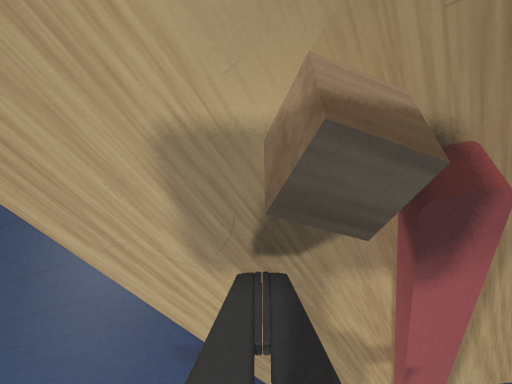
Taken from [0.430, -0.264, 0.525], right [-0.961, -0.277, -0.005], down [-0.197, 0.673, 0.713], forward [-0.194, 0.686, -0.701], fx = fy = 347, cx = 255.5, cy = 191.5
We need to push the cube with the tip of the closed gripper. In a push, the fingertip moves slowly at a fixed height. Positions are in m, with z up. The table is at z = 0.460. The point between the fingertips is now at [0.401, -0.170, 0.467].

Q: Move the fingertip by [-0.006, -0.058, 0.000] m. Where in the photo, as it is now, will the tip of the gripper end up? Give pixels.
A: [369, 141]

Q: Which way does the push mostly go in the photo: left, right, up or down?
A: up

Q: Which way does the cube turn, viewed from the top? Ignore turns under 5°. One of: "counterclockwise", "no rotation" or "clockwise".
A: counterclockwise

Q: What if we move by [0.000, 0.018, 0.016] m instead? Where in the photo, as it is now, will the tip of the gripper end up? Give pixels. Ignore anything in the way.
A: [246, 349]
